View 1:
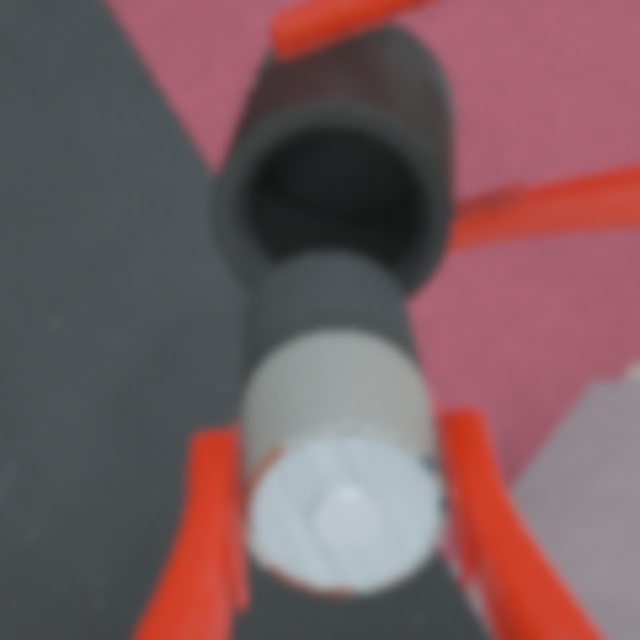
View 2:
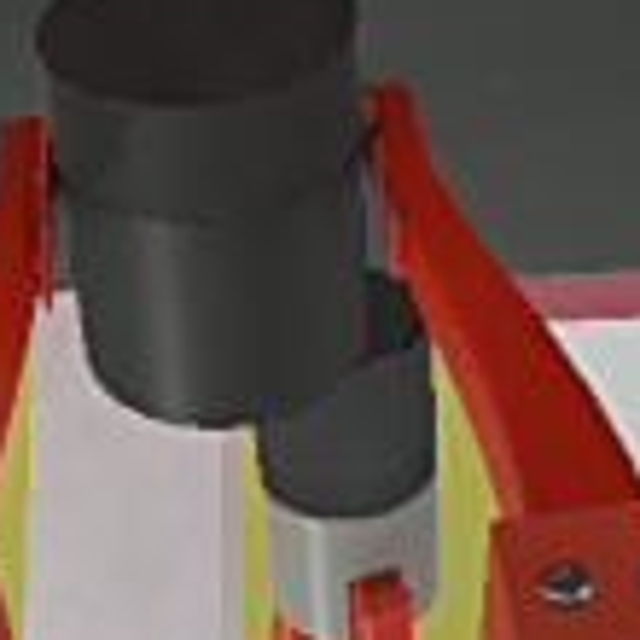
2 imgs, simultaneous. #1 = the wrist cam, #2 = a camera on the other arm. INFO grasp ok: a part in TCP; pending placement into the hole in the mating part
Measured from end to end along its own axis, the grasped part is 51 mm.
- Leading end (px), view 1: [327, 327]
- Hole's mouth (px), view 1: [331, 218]
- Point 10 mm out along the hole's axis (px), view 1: [326, 246]
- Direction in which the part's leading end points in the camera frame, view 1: [0.02, -0.56, 0.83]
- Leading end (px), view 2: [336, 314]
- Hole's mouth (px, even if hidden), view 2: [225, 333]
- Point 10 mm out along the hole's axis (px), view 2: [230, 389]
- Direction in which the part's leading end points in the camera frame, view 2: [-0.15, -0.90, -0.41]
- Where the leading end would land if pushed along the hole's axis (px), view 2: [335, 290]
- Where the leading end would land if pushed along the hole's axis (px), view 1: [329, 314]

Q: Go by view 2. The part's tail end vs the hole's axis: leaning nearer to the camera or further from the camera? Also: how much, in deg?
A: 7° nearer

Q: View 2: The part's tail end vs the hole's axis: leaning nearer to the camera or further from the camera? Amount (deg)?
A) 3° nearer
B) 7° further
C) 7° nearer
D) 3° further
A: C

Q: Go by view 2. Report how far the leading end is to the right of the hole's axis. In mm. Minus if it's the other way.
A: +14.9

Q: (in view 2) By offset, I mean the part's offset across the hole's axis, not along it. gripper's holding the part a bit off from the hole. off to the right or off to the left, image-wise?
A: to the right

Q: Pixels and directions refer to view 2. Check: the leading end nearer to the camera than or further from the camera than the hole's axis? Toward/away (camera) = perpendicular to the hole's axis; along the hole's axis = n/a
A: Further

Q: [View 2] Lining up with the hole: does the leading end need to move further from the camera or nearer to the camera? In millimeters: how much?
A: 7.5 mm nearer

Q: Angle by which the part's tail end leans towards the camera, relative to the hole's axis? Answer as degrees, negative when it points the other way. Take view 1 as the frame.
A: +2
